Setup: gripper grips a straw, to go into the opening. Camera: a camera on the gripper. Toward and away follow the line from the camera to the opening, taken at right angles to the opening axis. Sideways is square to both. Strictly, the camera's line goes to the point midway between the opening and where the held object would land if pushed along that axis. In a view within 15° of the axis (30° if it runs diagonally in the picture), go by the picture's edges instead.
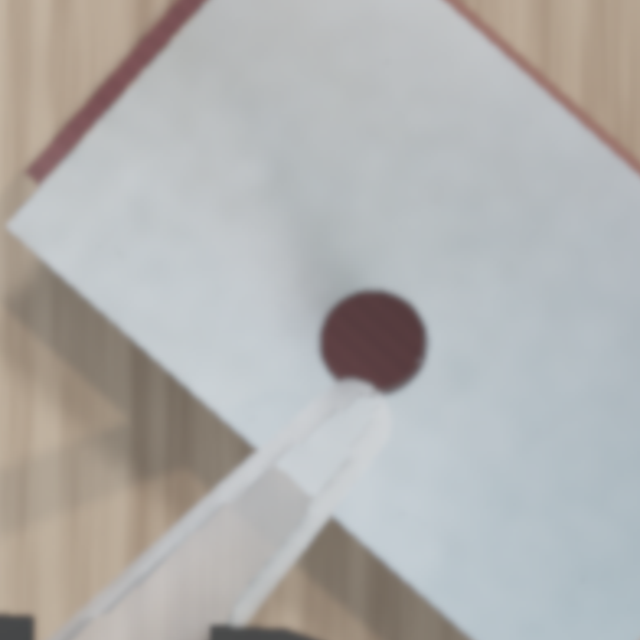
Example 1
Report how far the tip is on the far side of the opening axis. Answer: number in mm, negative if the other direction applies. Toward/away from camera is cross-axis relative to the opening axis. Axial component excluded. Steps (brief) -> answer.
Tip at (352, 419), opening at (373, 343)
Gap along the axis ≈ 15.8 mm
Pushed straight in, it lands at (336, 370)
Its miss has a component of 12.9 px away from the camera
Scale that way ≈ 8.0 px/mm
Offset = 12.9 / 8.0 = 1.6 mm
Final answer: 1.6
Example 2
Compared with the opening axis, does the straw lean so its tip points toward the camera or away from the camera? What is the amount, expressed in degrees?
Away, 15°
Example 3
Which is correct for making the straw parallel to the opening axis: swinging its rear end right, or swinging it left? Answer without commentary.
Right
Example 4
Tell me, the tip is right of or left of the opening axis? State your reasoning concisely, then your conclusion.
Tip at (352, 419), opening at (373, 343)
Gap along the axis ≈ 15.8 mm
Pushed straight in, it lands at (336, 370)
Its miss has a component of 44.2 px left
Scale that way ≈ 8.15 px/mm
Offset = 44.2 / 8.15 = 5.4 mm
Final answer: Left
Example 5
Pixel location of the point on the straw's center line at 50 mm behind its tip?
(237, 543)
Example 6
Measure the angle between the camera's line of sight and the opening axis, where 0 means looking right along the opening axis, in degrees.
20°
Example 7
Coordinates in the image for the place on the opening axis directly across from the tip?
(393, 390)
